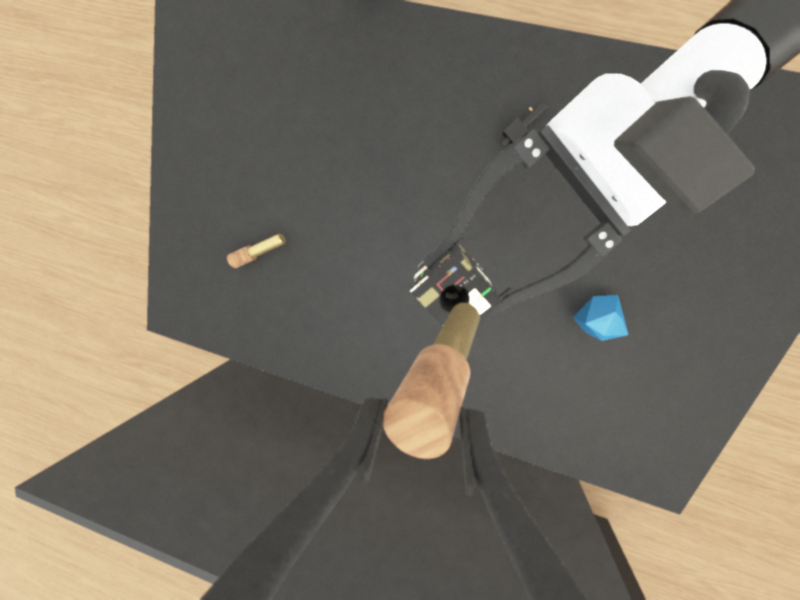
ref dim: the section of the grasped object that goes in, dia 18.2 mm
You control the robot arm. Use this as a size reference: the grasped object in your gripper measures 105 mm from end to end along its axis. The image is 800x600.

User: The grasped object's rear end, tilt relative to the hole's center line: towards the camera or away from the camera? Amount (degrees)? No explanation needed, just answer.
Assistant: away, 0.5 degrees

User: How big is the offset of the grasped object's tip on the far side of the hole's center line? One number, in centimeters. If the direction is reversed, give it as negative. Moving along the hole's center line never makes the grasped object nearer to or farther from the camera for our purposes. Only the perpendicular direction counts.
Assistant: +0.17

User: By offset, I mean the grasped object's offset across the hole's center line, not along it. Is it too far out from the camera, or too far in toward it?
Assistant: Too far out from the camera, 1.7 mm.

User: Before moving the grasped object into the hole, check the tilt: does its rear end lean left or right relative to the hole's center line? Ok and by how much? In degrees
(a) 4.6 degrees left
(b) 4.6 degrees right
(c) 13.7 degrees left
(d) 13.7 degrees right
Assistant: c

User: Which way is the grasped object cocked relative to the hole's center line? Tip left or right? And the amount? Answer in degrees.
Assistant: right, 13.7 degrees
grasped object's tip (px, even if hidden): (465, 315)
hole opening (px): (454, 299)
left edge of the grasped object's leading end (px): (453, 316)
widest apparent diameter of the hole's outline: 31 px
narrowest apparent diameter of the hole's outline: 28 px
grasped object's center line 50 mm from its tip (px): (448, 354)
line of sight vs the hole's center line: 17.7 degrees
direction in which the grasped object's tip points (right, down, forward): [0.34, -0.34, 0.87]
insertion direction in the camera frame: [0.12, -0.30, 0.95]
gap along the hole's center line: 3.14 cm
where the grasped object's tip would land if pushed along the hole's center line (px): (462, 300)
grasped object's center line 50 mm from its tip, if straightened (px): (472, 351)
